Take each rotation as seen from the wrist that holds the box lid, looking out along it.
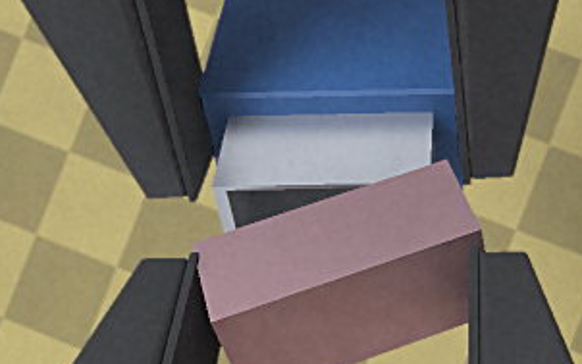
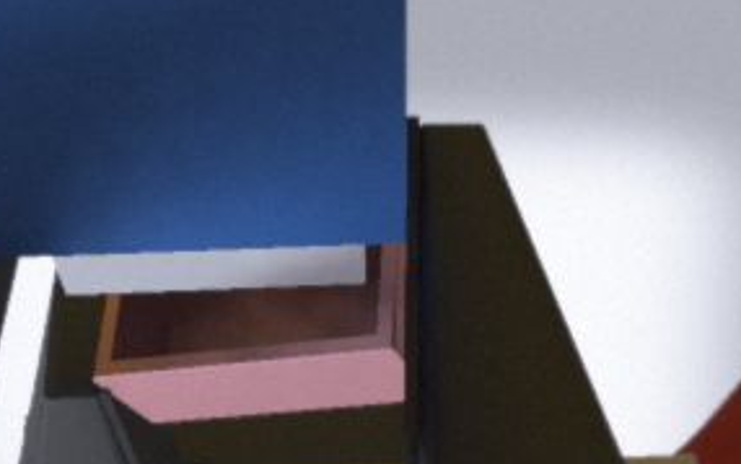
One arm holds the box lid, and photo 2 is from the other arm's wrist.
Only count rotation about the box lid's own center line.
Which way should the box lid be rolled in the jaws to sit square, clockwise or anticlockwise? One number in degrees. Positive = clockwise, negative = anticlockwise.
+5
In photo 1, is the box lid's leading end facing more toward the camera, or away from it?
away
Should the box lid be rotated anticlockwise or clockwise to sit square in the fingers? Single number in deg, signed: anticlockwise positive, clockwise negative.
-5
